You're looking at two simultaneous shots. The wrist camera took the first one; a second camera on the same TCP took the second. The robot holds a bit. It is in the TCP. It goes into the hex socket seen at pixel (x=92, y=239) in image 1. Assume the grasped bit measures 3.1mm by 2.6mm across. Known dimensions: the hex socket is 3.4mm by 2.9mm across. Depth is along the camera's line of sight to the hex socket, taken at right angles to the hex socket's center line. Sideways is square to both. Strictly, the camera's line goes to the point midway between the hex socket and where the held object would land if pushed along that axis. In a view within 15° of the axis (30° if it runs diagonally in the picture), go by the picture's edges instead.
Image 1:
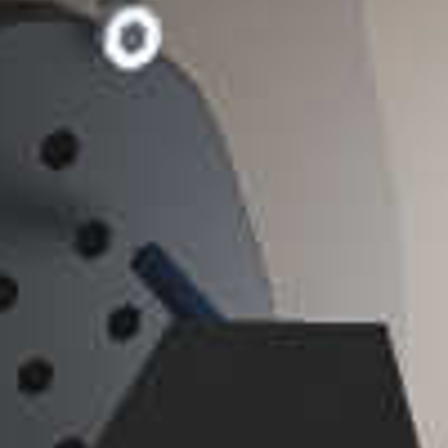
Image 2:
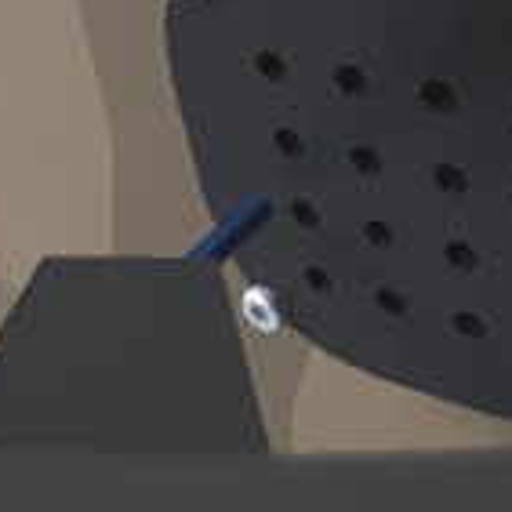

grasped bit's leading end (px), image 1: [146, 258]
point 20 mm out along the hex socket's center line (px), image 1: [241, 335]
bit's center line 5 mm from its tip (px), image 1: [175, 291]
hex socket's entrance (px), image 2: [304, 214]
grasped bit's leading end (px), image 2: [260, 206]
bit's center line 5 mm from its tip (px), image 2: [232, 233]
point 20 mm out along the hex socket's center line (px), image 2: [164, 347]
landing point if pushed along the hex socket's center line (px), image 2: [278, 190]
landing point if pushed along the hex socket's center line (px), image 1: [128, 246]
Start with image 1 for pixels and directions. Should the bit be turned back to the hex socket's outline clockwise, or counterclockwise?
counterclockwise
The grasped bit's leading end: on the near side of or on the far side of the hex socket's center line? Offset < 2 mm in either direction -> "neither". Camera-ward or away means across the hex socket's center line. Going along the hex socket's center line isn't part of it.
far side
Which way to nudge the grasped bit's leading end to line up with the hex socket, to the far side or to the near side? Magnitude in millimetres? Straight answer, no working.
near side, 3 mm
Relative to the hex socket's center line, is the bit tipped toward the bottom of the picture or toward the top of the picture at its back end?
down
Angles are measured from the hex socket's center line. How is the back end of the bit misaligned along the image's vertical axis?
Tilted down
